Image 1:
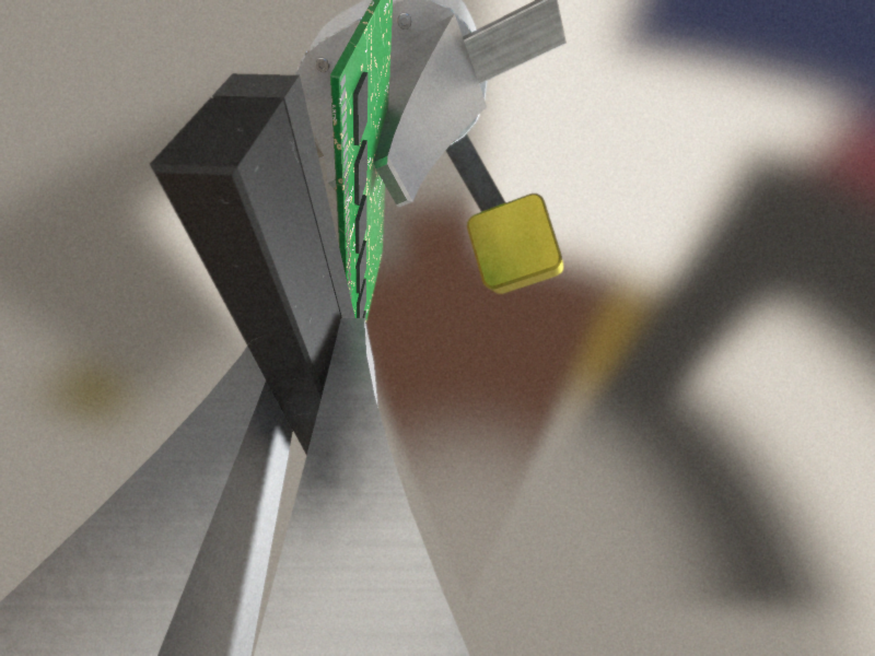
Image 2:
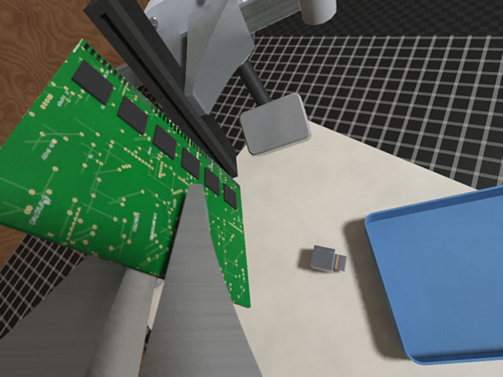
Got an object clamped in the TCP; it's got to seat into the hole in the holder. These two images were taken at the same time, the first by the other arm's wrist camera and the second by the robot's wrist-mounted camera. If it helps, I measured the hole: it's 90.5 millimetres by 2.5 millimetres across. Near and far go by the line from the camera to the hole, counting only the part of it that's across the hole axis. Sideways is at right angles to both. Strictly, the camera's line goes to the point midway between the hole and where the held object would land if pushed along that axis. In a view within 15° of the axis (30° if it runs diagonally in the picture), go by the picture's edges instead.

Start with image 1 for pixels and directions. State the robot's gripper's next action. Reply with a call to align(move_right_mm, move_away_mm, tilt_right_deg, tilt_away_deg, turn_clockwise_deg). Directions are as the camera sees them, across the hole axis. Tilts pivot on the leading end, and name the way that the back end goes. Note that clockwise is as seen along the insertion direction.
align(0.1, 0.1, 0, 0, 8)

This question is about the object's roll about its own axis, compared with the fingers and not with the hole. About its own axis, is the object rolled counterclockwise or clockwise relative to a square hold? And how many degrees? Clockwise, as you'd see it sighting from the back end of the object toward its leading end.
Counterclockwise, 31°

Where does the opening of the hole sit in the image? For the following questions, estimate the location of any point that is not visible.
[334, 316]

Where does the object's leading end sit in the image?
[344, 281]

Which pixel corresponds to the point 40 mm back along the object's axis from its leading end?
[372, 186]

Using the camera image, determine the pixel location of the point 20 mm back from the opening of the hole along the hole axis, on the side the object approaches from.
[352, 255]

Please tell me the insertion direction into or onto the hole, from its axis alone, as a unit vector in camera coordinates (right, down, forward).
[-0.06, 0.77, -0.64]

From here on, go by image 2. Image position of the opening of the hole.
[183, 118]

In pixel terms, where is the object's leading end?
[181, 133]

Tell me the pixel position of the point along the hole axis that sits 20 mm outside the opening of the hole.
[180, 147]

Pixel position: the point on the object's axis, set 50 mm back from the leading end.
[171, 234]

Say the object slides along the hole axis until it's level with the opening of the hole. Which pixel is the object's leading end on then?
[183, 118]

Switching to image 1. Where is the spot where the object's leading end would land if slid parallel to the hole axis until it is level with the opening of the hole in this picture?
[333, 316]
